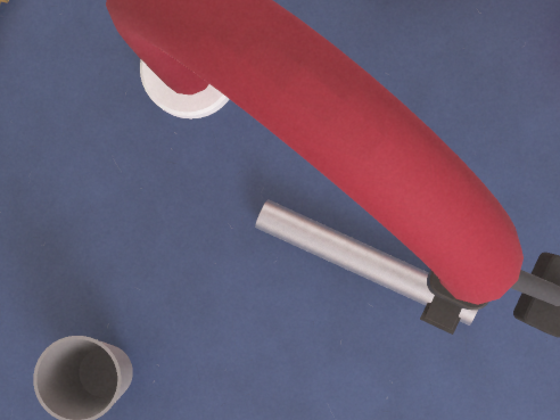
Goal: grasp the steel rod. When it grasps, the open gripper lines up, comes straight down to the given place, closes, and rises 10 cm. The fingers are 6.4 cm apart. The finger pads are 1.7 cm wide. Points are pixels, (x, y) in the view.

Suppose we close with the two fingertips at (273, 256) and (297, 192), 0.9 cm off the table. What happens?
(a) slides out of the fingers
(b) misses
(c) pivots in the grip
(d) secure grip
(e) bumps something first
c
